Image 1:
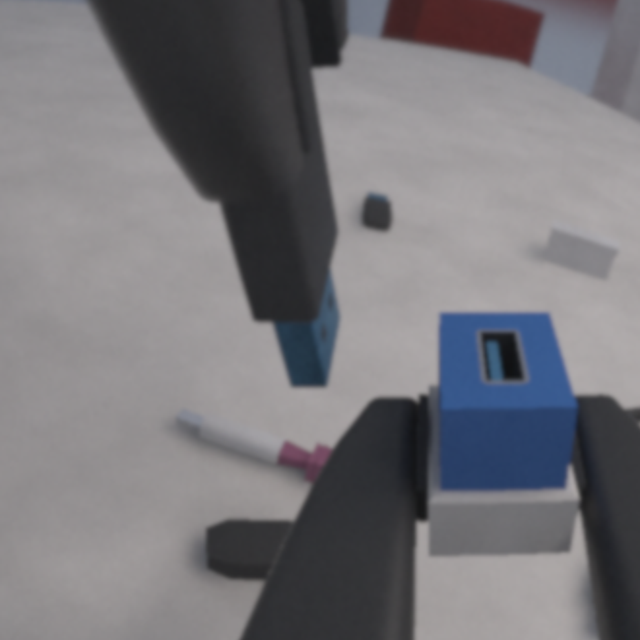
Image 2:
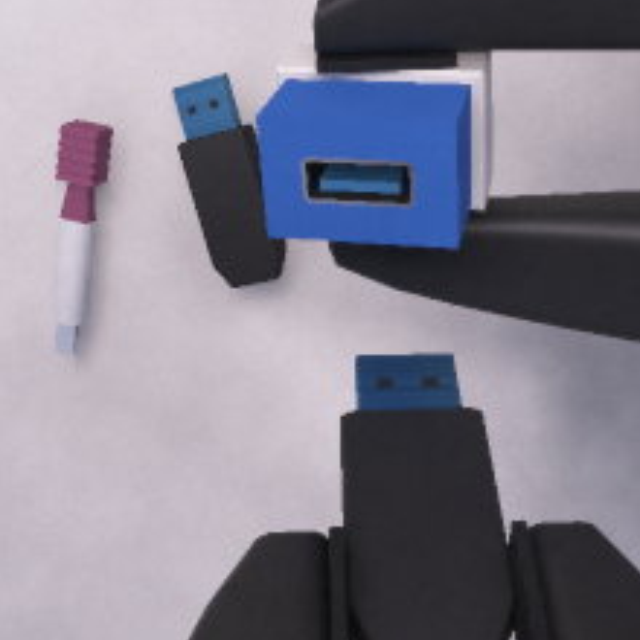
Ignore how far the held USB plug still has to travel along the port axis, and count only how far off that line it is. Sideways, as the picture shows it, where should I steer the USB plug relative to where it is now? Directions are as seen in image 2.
Further left

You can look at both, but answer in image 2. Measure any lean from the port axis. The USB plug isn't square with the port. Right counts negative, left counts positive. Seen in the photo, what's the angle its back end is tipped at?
-15°

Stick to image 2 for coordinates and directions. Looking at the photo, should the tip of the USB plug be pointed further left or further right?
It should be pointed further right.

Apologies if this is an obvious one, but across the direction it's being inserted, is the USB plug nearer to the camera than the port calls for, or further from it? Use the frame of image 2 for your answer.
further

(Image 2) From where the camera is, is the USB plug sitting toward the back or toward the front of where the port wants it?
back

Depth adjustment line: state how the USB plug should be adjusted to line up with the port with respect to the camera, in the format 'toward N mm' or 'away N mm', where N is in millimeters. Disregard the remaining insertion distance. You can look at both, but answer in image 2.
toward 19 mm

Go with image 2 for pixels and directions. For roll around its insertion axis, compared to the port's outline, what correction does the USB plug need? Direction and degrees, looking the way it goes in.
Counterclockwise 3°
